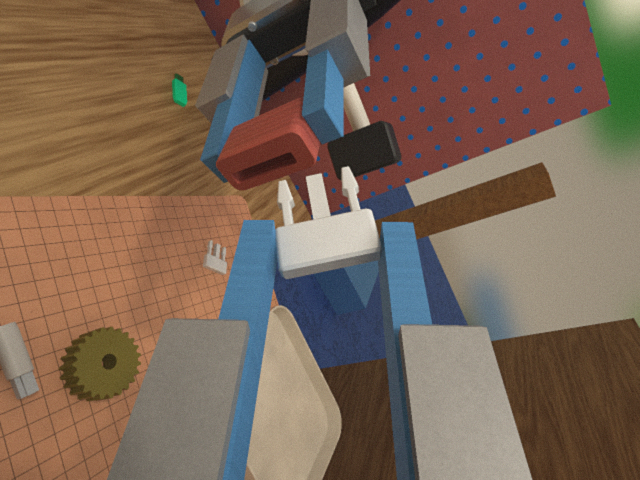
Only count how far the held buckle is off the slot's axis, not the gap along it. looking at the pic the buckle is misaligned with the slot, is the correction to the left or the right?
to the left

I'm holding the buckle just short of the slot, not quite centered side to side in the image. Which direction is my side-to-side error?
Rightward.

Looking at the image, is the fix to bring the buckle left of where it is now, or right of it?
The fix is to bring it left.

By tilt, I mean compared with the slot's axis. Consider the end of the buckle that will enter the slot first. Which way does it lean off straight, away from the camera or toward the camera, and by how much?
Toward the camera, 5°

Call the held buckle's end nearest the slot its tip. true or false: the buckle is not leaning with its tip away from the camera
true

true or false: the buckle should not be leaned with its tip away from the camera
false

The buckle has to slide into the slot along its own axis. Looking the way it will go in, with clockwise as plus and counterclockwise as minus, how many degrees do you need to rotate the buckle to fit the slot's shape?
-20°

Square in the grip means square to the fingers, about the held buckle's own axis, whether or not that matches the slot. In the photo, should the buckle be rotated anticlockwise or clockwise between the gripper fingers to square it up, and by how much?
It should be rotated 7° clockwise between the fingers.

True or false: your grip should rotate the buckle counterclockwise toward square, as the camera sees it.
False

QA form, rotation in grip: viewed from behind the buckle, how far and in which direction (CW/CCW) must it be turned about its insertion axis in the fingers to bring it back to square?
7° CW

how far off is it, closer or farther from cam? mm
closer, 13.0 mm

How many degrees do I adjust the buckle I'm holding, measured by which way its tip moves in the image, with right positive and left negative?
18°
